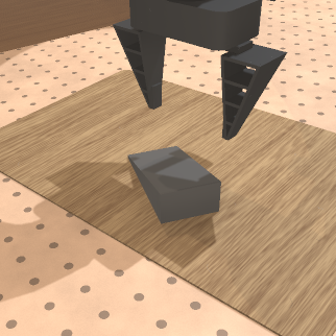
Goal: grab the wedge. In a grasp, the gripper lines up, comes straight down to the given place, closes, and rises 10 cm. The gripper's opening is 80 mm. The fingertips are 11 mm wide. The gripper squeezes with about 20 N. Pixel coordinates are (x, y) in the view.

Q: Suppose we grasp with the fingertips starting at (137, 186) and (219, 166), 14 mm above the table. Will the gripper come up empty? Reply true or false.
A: false
